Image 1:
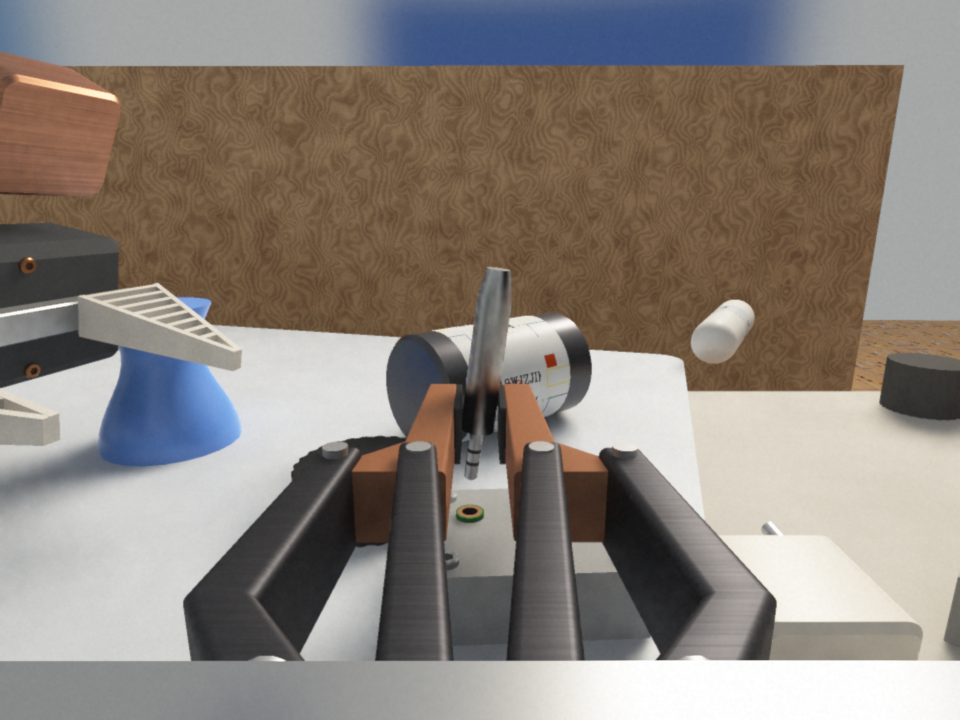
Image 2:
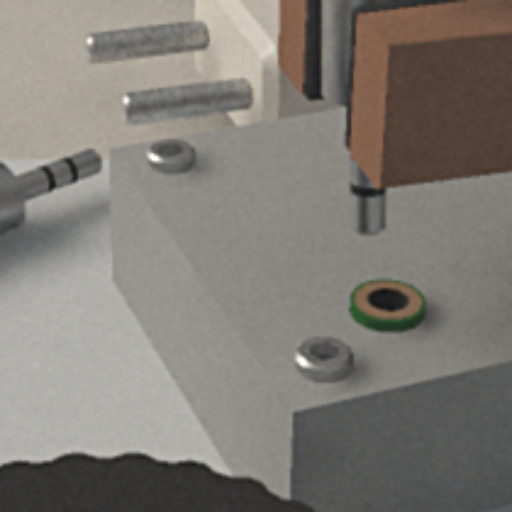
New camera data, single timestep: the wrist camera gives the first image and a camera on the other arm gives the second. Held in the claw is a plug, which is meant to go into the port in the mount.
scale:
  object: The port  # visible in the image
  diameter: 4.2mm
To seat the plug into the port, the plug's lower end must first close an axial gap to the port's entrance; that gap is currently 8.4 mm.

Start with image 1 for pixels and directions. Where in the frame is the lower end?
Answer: (470, 478)

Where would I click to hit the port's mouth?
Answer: (469, 511)

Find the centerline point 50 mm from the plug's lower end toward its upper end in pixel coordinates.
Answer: (495, 292)

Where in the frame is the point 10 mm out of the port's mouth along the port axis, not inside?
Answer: (469, 476)

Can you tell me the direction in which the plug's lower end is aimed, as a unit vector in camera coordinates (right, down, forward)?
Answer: [-0.13, 0.96, 0.25]

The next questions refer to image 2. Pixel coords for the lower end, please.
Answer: (368, 230)

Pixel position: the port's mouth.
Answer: (388, 300)

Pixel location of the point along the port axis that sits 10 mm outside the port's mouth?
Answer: (394, 212)

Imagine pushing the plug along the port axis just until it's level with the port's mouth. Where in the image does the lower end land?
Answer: (363, 303)

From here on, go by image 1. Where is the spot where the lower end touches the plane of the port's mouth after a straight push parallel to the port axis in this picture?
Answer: (470, 506)

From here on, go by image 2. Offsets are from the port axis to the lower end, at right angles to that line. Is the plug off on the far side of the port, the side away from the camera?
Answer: No

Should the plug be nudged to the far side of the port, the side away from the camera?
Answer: Yes

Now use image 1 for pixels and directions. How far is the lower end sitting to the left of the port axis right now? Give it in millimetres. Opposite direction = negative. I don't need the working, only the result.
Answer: 0
